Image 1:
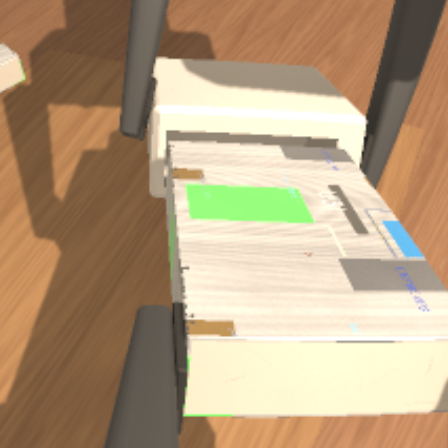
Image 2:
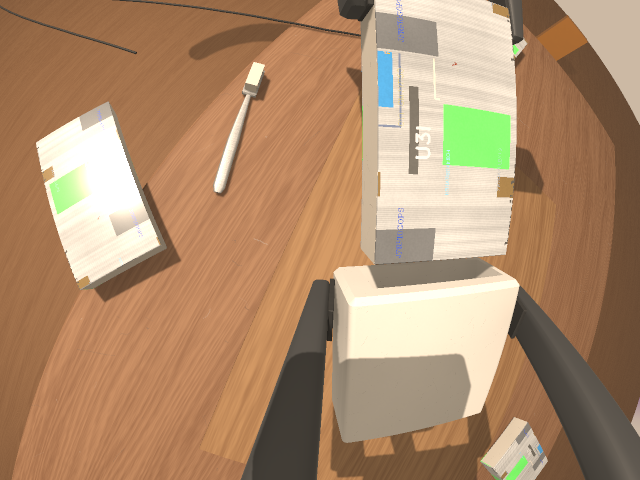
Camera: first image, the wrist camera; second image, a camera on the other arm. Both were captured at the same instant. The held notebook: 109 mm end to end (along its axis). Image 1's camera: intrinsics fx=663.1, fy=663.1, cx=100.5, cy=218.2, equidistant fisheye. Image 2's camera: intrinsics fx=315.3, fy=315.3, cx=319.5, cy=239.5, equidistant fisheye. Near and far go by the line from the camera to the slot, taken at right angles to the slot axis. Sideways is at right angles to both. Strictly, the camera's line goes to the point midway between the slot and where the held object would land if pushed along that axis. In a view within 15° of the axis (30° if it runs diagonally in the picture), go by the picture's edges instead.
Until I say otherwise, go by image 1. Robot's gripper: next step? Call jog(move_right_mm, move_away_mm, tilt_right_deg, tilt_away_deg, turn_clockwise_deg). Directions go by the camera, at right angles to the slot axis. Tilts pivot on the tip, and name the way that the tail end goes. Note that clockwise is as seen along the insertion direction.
jog(0.0, 0.0, 0, 0, 0)
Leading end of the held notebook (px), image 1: (255, 172)
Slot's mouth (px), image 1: (251, 162)
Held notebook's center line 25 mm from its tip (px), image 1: (267, 203)
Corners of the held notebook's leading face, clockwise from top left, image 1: (168, 140), (344, 148), (335, 203), (165, 197)
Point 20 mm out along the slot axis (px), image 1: (260, 185)
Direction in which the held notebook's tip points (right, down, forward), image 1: [0.06, -0.44, 0.89]
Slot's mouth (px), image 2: (433, 272)
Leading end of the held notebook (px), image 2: (436, 251)
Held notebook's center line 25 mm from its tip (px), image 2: (440, 192)
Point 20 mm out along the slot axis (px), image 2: (438, 226)
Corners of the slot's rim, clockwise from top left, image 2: (358, 268), (477, 259), (503, 274), (373, 288)
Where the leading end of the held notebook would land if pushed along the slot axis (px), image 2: (433, 272)
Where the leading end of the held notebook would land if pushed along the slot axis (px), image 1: (251, 162)

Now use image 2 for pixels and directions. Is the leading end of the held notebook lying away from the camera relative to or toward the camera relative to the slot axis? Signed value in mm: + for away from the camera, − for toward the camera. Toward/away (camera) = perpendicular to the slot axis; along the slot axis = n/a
0.0
